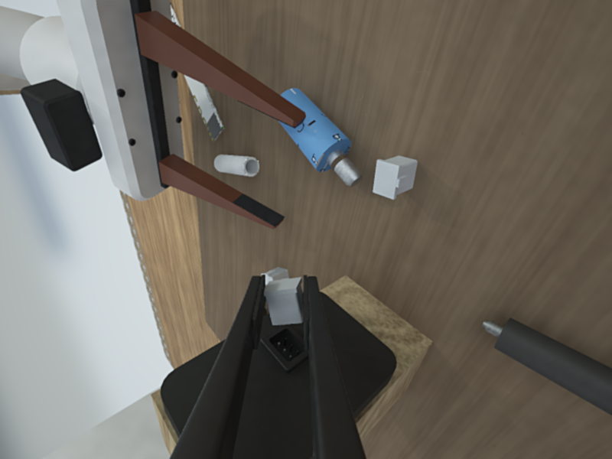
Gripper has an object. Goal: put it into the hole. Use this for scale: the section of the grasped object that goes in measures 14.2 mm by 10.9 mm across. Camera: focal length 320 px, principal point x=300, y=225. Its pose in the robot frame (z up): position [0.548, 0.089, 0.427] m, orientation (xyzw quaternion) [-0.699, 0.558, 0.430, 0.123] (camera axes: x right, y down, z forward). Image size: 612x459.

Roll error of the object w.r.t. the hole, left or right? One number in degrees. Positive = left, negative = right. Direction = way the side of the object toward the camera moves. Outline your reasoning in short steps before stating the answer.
Across its leading end, its midline runs from x=275, y=319 to x=305, y=316
Matched to the hole, that would run from x=280, y=314 to x=300, y=322
So it's rolled about 37° right
=> -37
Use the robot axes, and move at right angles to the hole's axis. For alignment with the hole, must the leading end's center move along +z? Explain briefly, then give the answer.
Move right ≈ 0.4 mm, along [-0.11, -0.72, -0.68]
Move to the far side ≈ -4.8 mm, along [0.10, 0.68, -0.73]
z: 0.4 × -0.68 + -4.8 × -0.73 = 3.2 mm
=> yes
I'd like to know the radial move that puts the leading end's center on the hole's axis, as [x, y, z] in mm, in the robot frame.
[-0.5, -3.5, 3.2]
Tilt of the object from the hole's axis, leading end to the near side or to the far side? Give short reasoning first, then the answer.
Leading end at x=290, y=318
10 mm back along its center line: x=285, y=298
If it were straight, that would be at x=292, y=302
The difference has a component of 5.8 px to the far side
At about 1.72 px/mm, that's 5.8 / 1.72 = 3.4 mm
Its tail end leans asin(3.4 / 10) = 20° that way, so its leading end points to the near side
=> near side
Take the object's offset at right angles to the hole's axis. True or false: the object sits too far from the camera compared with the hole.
True
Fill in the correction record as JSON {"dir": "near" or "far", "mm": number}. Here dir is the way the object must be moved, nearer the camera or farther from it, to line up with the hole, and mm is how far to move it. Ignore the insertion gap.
{"dir": "near", "mm": 4.8}
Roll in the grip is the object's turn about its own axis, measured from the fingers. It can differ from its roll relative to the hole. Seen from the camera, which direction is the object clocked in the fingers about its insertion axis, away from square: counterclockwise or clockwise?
clockwise
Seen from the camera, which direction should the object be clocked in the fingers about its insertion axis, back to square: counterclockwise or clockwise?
counterclockwise
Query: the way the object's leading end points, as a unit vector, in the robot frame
[-0.94, -0.34, 0.01]
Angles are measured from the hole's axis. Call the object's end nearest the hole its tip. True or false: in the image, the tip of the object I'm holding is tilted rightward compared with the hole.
True
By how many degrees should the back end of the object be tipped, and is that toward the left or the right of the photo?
20°, toward the right.
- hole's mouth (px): x=287, y=344
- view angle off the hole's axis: 36 degrees
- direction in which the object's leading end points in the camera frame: [0.21, 0.95, 0.21]
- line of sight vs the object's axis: 63 degrees
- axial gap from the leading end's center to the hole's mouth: 12.4 mm
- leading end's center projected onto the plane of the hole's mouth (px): x=287, y=335
